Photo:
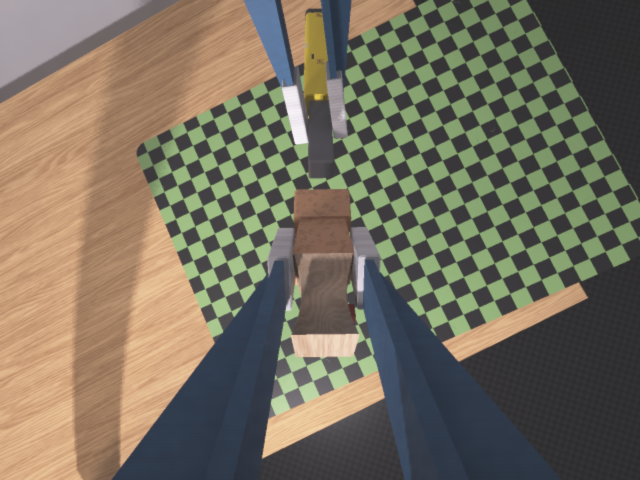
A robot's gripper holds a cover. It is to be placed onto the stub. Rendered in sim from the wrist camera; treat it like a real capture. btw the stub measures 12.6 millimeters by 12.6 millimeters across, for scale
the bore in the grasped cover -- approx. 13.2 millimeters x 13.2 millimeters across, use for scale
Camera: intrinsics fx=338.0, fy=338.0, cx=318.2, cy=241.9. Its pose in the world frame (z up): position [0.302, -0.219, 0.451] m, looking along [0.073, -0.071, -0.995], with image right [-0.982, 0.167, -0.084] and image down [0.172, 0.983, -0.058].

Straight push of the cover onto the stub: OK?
Yes. It's lined up and straight, so push it straight on.
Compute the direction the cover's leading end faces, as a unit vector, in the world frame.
[-0.09, -0.86, -0.50]
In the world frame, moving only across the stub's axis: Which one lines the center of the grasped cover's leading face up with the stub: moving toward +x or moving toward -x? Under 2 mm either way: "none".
none
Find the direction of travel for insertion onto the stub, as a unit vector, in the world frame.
[-0.09, -0.86, -0.50]
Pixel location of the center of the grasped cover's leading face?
(321, 206)
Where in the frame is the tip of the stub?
(321, 170)
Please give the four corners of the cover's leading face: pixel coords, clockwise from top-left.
(294, 189), (349, 188), (346, 221), (297, 222)
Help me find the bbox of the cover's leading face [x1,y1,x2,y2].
[294, 188, 349, 222]
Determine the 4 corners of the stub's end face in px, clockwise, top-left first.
(309, 162), (332, 162), (331, 178), (310, 178)
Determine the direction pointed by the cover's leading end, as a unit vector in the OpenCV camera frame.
[-0.01, -0.84, 0.55]
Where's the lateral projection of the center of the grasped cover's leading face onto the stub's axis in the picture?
(321, 206)
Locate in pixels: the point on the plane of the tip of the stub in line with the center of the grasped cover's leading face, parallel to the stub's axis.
(321, 170)
